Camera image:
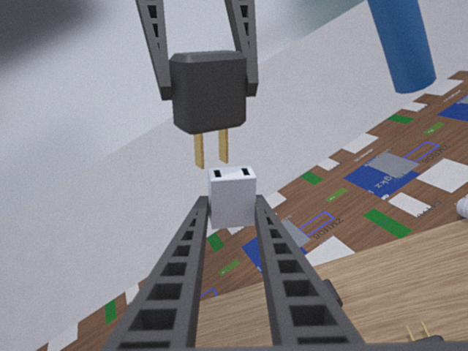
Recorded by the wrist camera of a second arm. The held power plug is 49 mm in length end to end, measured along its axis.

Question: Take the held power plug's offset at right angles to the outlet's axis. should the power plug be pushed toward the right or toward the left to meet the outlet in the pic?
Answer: toward the right
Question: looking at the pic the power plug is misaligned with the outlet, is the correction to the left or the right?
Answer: to the right
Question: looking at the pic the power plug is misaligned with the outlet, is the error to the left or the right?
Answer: to the left
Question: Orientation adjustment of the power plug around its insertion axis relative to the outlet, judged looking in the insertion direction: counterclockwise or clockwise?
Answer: clockwise
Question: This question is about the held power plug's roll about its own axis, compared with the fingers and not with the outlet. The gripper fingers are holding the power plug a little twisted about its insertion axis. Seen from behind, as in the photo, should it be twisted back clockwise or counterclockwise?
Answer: Clockwise
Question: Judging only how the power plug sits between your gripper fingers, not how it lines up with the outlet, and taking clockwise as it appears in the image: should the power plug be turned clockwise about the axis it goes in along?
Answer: Yes
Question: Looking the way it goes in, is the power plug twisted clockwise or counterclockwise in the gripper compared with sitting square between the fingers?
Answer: It's twisted counterclockwise in the gripper.
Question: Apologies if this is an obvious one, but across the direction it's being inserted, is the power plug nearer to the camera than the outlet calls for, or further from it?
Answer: further
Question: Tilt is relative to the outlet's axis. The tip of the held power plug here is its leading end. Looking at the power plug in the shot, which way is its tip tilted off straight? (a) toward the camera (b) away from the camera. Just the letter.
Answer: a
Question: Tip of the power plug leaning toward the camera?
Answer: Yes
